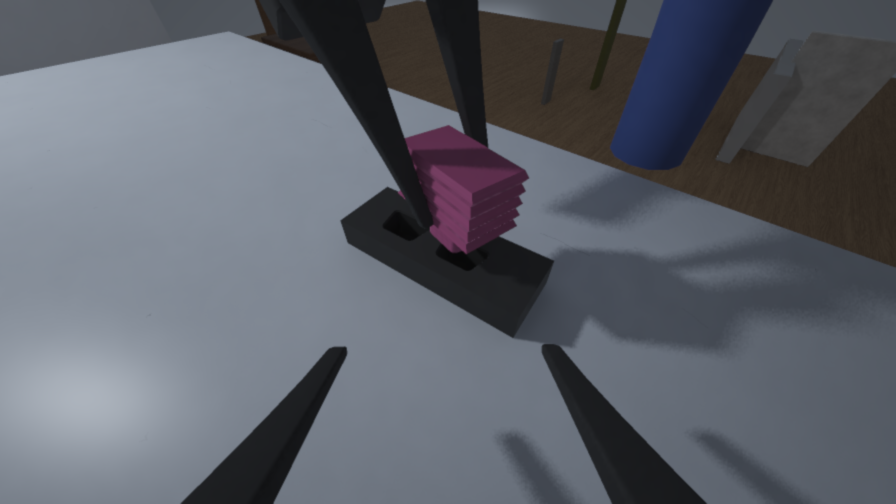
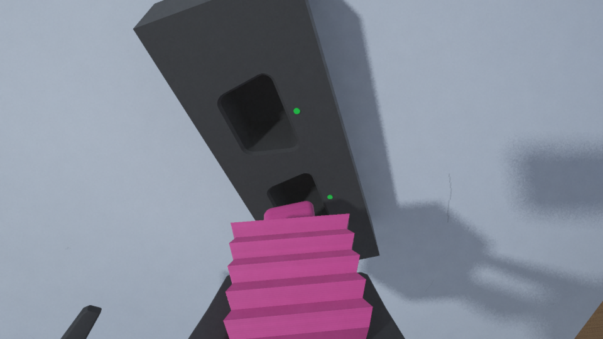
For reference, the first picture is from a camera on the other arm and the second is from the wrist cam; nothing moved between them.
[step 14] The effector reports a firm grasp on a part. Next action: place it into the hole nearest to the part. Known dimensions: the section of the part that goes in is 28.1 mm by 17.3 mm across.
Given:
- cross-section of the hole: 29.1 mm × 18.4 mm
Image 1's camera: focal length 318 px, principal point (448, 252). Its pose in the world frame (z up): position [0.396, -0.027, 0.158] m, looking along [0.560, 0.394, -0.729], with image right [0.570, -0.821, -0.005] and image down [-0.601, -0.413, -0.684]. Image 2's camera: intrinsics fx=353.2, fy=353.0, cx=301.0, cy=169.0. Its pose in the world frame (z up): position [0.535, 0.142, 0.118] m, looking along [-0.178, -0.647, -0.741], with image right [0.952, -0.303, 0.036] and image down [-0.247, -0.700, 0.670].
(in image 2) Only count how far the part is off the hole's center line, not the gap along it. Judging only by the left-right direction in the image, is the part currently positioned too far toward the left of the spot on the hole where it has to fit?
Yes

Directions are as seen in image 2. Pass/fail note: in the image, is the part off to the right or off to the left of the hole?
Off to the left

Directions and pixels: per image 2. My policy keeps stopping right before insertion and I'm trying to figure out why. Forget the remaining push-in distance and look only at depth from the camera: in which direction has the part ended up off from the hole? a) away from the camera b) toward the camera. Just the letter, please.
b

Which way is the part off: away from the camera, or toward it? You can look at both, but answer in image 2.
toward

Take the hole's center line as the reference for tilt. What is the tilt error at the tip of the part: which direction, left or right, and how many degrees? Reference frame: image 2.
Left, 3°

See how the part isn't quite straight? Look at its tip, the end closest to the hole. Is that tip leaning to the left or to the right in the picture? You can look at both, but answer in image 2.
Left

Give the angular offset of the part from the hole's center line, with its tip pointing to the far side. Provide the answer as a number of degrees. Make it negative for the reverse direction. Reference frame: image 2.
0

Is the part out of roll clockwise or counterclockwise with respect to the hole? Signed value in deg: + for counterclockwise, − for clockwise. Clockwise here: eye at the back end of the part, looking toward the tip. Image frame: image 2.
-17

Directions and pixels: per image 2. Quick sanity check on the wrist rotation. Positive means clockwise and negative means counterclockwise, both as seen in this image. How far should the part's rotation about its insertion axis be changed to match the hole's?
-17°
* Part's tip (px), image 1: (452, 236)
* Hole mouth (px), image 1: (460, 252)
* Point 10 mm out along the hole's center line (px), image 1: (461, 240)
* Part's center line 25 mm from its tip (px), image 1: (455, 199)
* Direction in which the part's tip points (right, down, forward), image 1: [-0.04, 0.70, 0.71]
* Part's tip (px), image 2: (289, 226)
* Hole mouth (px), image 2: (298, 204)
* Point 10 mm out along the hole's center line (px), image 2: (299, 223)
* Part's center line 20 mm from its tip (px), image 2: (293, 274)
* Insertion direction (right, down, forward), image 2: [-0.04, -0.67, 0.74]
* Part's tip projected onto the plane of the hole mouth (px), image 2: (289, 199)
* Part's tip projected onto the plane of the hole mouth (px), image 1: (452, 253)
